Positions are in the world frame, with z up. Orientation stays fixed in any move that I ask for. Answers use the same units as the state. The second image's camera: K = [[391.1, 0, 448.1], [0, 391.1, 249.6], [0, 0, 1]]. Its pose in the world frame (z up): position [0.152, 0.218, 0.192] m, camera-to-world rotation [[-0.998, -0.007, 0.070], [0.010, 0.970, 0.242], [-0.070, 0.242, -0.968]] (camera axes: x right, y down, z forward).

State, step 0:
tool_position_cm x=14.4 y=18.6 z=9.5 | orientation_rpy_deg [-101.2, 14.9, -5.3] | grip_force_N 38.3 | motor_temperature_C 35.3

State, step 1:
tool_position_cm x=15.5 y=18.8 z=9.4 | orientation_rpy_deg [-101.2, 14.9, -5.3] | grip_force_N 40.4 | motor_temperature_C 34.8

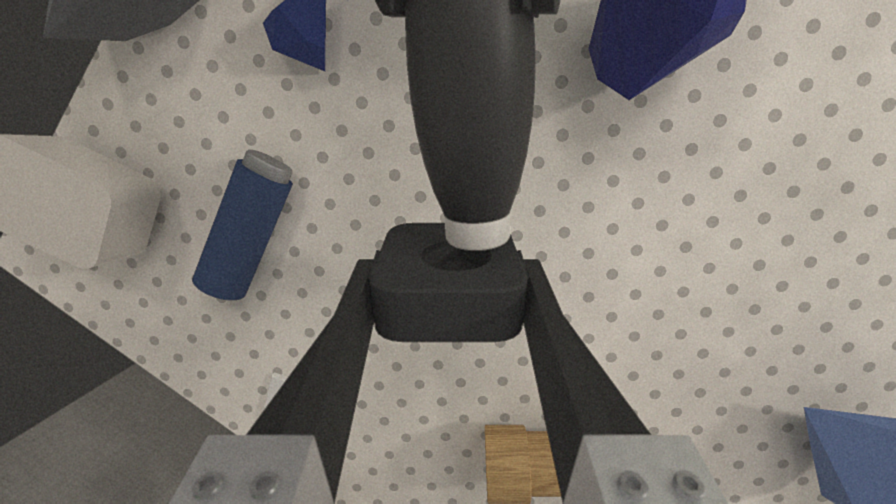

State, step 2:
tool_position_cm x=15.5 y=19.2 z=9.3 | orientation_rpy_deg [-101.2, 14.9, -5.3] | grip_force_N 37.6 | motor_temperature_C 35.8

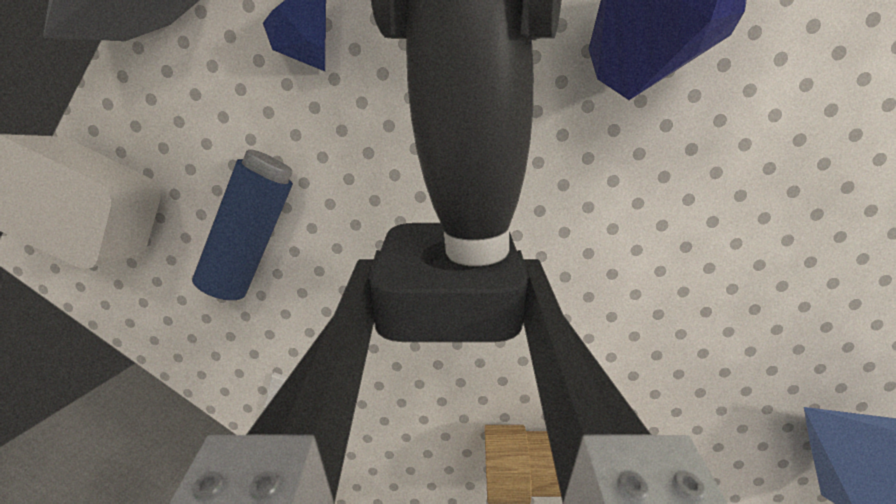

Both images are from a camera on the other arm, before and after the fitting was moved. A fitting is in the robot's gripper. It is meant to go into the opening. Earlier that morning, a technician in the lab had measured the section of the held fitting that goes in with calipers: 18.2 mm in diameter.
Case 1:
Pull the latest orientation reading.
[-101.2, 14.9, -5.3]
